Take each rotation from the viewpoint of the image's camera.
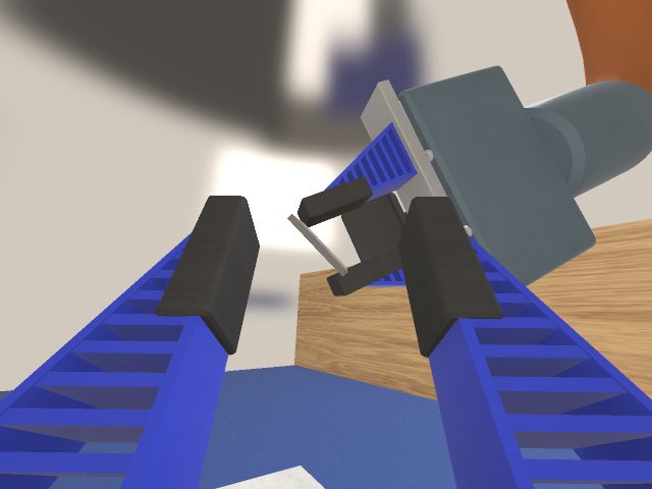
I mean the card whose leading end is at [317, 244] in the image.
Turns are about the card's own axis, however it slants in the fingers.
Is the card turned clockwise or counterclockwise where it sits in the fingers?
counterclockwise
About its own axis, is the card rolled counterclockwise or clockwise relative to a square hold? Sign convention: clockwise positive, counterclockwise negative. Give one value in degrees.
-20
